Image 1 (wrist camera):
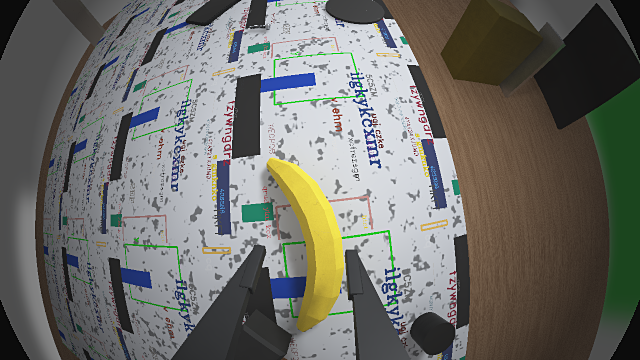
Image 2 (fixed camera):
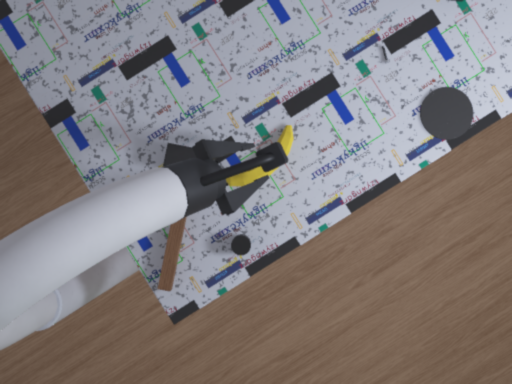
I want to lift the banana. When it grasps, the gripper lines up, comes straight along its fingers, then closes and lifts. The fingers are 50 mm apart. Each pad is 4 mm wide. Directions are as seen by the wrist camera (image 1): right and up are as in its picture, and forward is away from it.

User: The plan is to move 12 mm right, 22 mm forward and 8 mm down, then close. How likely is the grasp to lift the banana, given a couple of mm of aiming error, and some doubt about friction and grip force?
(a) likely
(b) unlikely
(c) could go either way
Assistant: c
